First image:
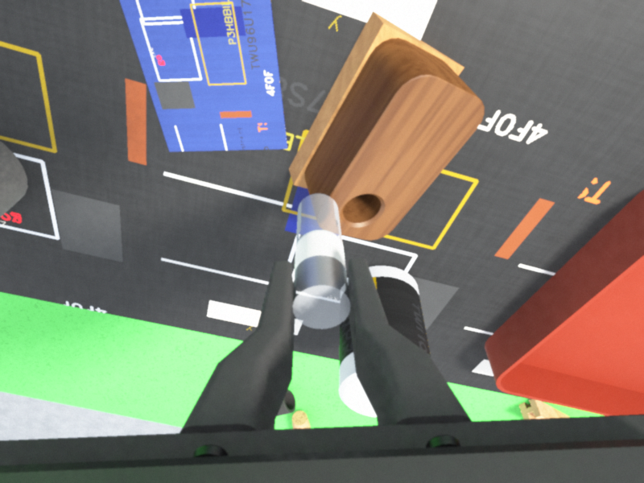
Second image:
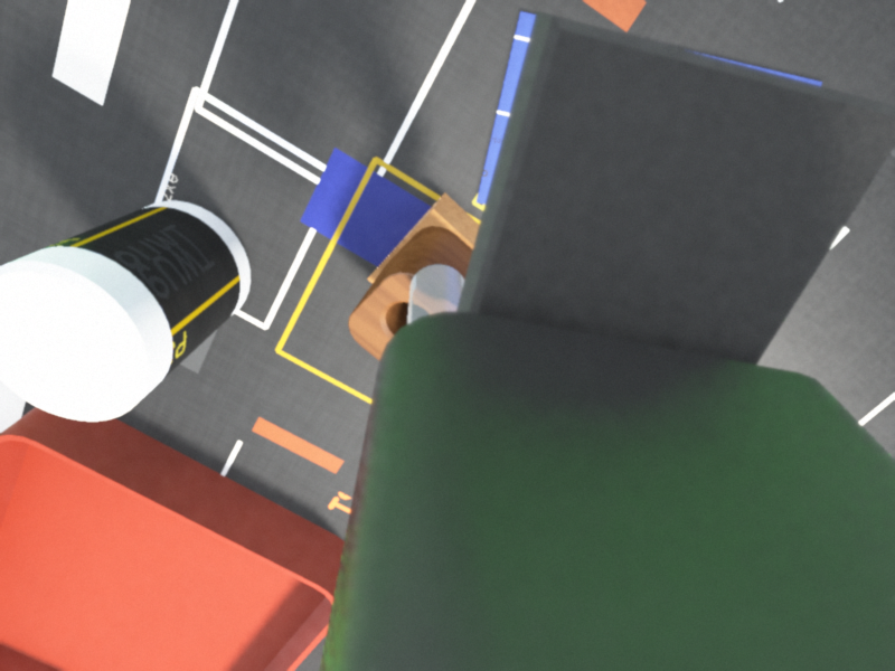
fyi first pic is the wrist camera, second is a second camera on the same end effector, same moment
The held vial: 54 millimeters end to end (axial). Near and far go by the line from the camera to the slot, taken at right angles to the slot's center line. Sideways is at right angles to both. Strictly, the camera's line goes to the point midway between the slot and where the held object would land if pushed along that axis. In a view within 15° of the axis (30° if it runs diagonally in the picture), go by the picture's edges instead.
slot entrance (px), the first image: (362, 211)
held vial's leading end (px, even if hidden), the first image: (318, 210)
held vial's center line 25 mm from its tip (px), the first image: (319, 247)
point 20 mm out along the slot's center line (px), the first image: (378, 248)
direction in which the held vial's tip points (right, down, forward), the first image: [-0.03, -0.54, 0.84]
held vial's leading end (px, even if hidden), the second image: (438, 288)
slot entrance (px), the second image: (408, 326)
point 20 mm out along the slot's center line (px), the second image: (384, 370)
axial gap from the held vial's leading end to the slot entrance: 2 mm
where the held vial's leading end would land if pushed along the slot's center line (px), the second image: (440, 283)
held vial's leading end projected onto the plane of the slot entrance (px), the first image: (316, 206)
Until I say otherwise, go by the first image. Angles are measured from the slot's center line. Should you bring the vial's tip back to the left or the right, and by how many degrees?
The left, 5°
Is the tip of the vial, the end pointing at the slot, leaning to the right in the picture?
Yes
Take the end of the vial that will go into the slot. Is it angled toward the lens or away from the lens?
Away from the lens
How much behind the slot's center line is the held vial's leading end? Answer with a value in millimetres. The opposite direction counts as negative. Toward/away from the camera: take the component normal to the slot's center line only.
-11
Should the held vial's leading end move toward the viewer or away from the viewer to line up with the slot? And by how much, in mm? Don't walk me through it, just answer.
11 mm away
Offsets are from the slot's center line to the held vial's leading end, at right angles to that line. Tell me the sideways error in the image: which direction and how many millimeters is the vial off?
Left, 16 mm
